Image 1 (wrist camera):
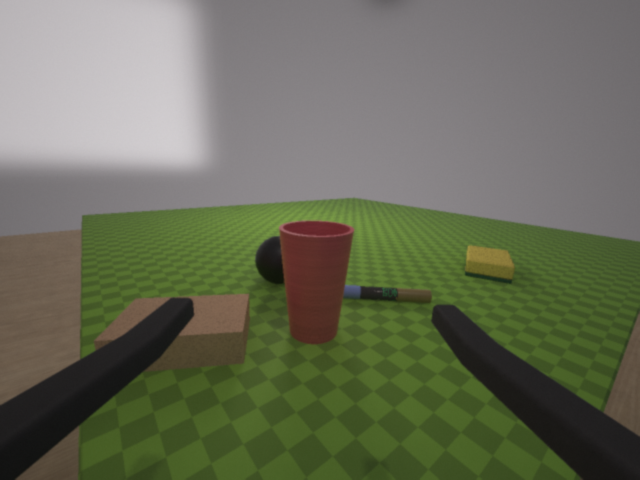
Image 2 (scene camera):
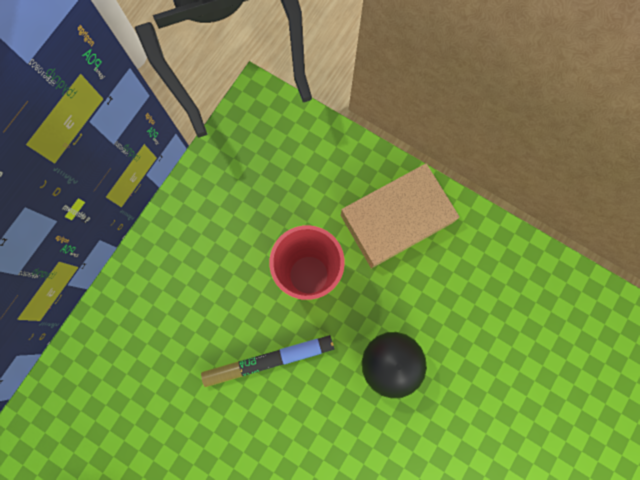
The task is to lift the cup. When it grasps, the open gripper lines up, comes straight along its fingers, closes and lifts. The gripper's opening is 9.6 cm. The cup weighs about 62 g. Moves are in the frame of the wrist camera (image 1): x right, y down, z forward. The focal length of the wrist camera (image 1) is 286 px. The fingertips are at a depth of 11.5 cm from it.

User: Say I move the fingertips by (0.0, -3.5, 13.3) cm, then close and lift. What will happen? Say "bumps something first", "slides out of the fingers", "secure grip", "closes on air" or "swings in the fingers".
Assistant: secure grip
